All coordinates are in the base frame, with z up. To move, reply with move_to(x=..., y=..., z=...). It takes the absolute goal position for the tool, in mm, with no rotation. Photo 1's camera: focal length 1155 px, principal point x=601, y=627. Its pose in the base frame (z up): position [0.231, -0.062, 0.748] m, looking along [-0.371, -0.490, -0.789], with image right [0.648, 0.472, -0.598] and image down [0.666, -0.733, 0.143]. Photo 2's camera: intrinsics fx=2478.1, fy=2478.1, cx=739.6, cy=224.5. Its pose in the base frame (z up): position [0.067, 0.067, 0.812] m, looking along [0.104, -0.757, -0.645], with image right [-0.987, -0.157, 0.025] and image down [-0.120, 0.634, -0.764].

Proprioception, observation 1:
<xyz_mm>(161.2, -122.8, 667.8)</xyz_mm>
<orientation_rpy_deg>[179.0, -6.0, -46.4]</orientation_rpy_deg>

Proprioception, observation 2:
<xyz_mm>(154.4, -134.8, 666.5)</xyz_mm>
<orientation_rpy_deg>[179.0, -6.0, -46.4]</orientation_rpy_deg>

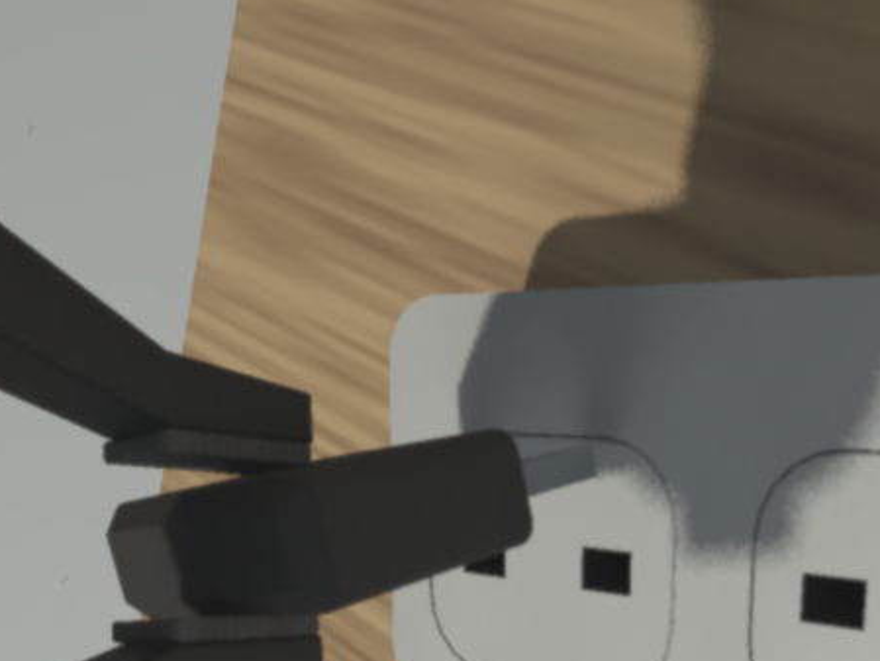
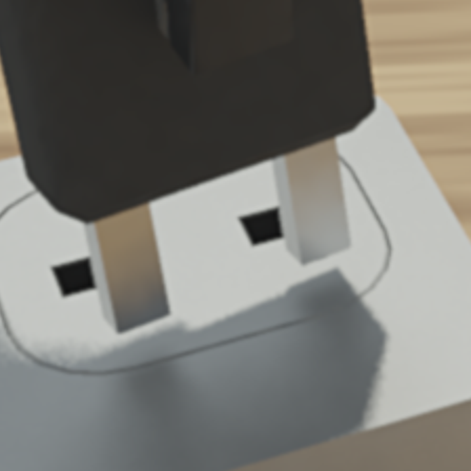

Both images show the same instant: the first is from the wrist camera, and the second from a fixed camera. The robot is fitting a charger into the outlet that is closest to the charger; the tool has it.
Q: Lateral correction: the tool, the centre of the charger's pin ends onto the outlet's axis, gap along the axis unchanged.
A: move_to(x=163.1, y=-144.2, z=666.5)
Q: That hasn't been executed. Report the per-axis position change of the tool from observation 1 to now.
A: (-6.8, -12.0, -1.3)
